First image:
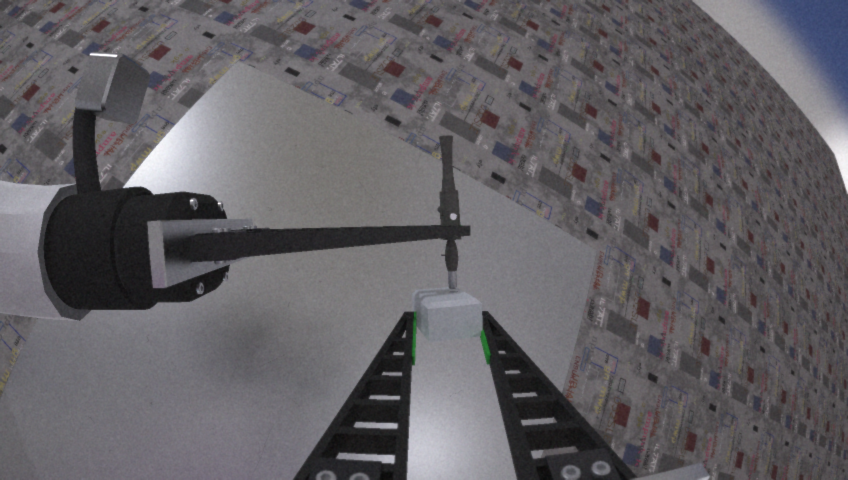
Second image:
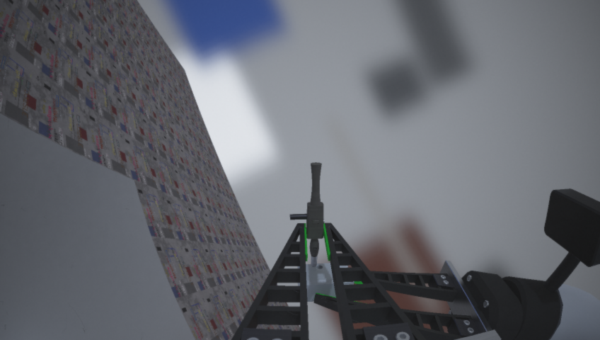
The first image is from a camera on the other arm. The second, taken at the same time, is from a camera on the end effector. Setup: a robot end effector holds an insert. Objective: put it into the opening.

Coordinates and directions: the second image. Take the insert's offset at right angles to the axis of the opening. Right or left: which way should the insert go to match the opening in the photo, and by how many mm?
Right, 3.9 mm
